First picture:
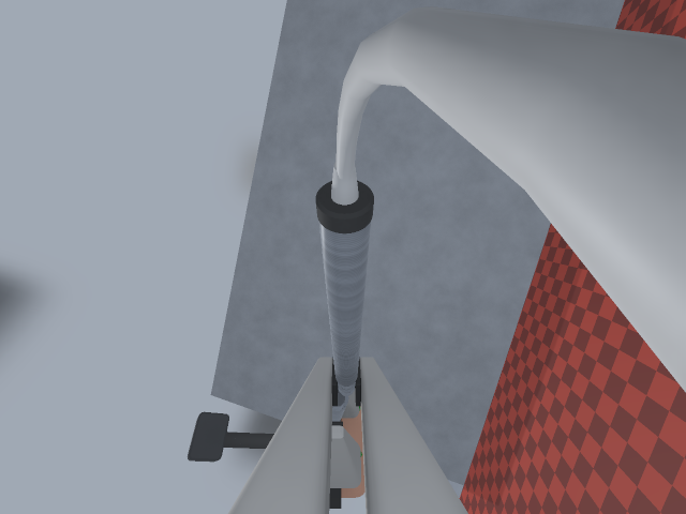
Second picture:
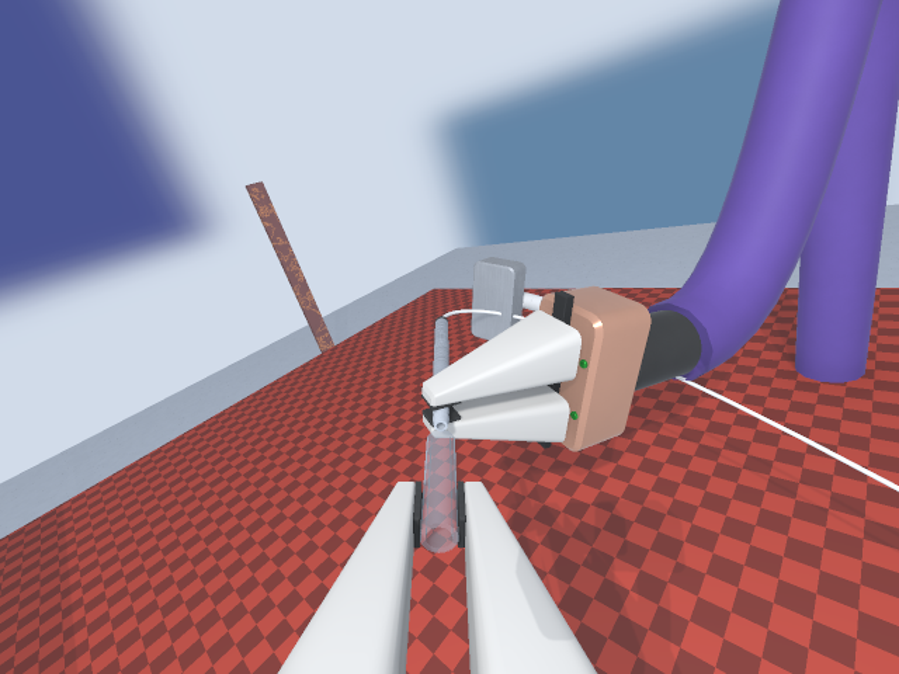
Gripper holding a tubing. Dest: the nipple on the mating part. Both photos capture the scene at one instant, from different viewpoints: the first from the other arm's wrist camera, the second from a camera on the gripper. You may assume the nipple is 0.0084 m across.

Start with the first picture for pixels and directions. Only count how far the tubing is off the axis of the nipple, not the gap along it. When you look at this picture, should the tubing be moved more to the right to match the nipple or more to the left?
right
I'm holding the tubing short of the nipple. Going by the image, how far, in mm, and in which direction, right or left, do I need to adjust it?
5.1 mm, right
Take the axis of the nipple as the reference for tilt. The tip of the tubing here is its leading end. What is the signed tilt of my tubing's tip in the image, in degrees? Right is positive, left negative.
5°
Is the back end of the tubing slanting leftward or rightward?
It slants leftward.
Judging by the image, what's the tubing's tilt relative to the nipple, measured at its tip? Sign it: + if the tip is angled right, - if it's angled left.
5°
